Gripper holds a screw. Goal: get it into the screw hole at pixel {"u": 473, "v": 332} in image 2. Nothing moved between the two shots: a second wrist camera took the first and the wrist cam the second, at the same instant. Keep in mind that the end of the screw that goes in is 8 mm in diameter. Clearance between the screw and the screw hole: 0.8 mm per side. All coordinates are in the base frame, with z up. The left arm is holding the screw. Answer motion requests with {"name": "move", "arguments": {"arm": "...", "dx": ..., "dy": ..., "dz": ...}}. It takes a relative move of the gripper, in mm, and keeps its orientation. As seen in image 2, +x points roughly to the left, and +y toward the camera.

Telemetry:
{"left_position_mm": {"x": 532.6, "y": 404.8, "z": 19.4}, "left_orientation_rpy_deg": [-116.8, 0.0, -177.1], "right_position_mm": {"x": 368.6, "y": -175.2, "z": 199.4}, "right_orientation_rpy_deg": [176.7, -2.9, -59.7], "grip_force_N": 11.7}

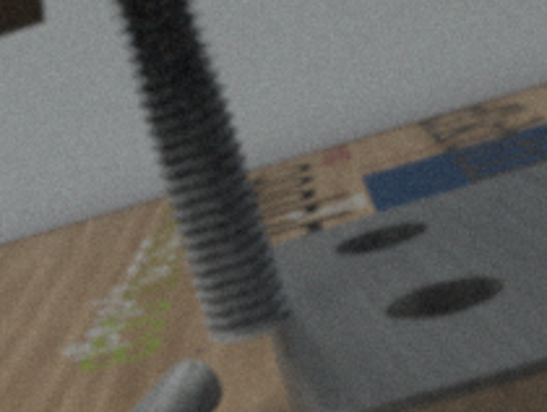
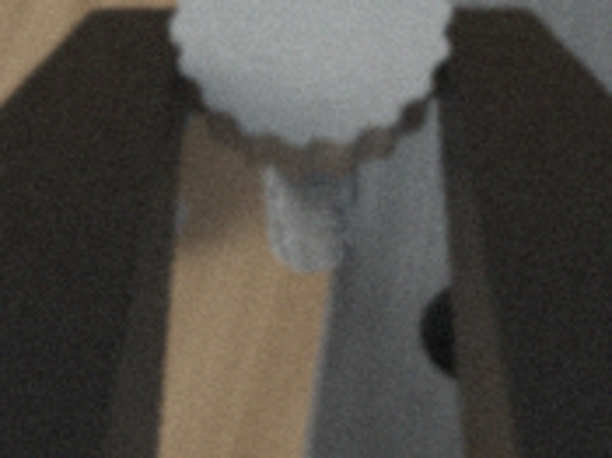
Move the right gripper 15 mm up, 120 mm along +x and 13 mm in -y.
{"name": "move", "arguments": {"arm": "right", "dx": 120.0, "dy": -13.0, "dz": 15.0}}
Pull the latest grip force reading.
11.7 N
